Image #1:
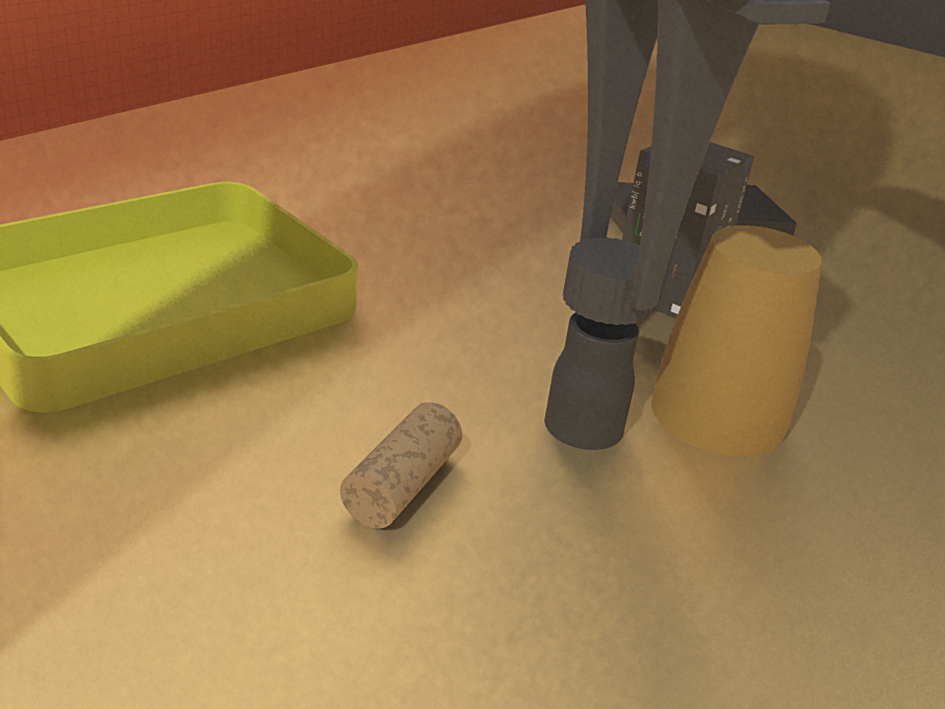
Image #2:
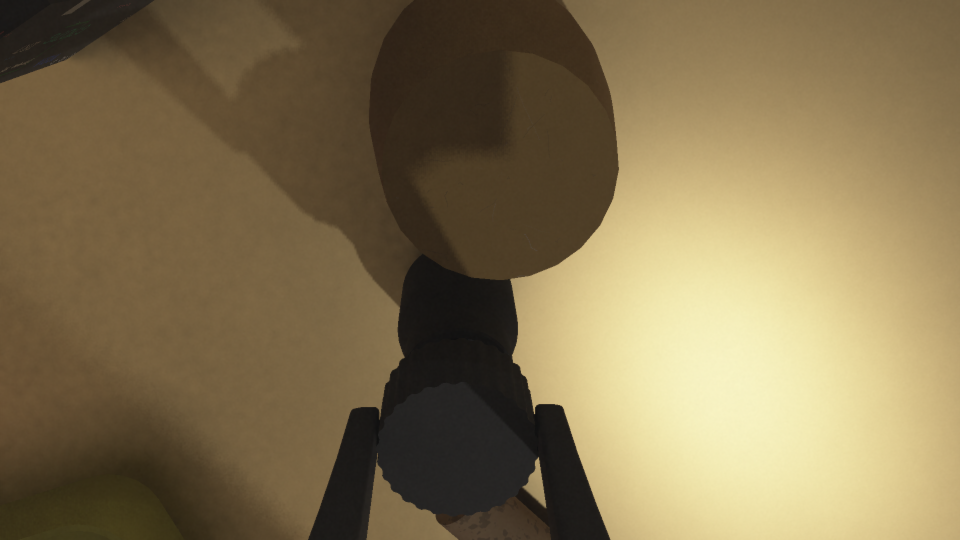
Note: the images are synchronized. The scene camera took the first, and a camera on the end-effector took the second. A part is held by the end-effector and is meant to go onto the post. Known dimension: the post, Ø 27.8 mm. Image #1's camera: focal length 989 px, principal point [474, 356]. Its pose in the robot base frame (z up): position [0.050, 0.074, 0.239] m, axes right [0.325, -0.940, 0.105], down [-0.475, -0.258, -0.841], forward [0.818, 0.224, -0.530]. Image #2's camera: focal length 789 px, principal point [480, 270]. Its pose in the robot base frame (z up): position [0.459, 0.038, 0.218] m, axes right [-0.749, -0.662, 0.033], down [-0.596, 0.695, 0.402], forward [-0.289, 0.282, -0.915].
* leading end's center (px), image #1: [607, 301]
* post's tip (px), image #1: [604, 324]
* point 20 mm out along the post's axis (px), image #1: [613, 279]
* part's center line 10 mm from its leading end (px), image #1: [612, 278]
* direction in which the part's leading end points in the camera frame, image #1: [-0.11, 0.84, 0.53]
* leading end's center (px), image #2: [457, 402]
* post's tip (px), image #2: [458, 378]
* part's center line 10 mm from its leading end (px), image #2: [457, 427]
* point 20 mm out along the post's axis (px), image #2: [459, 425]
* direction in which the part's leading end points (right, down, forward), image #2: [-0.04, -0.40, 0.91]
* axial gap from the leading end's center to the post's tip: 10.2 mm
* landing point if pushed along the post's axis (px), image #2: [456, 380]
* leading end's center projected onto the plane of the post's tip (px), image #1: [602, 324]
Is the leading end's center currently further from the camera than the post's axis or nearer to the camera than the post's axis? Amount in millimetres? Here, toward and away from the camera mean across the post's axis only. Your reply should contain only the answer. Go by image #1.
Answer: further, 0.1 mm
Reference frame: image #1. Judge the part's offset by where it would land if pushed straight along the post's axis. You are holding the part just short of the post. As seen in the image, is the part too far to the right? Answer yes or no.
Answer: No
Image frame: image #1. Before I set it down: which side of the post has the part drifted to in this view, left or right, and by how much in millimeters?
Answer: Left, 0.7 millimeters
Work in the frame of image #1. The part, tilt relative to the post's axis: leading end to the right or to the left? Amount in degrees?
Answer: 0 degrees
